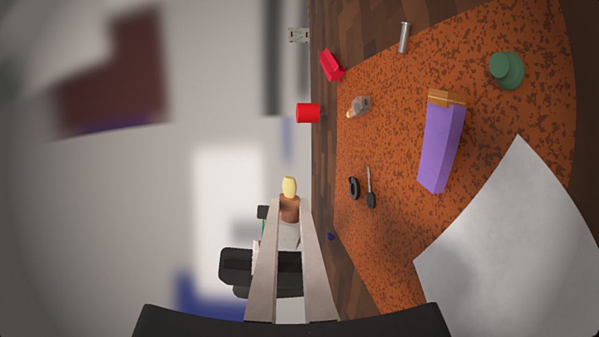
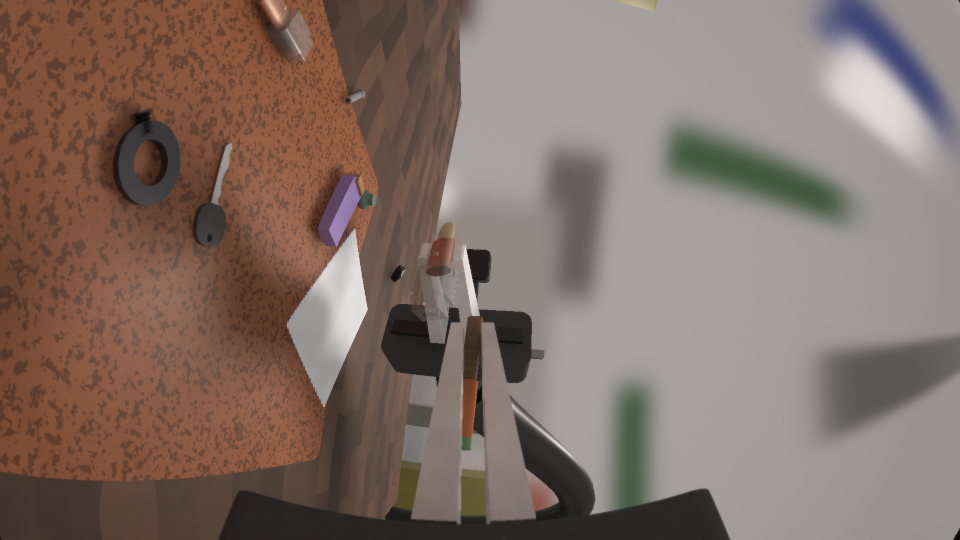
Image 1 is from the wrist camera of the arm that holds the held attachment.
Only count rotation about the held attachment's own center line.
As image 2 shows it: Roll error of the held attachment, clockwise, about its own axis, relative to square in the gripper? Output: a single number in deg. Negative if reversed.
-20
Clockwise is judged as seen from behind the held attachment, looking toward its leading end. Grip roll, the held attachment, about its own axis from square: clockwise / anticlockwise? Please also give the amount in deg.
20 degrees clockwise
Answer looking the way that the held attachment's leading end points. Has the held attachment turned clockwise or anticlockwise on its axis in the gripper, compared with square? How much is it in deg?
20 degrees clockwise
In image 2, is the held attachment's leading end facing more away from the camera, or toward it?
Toward
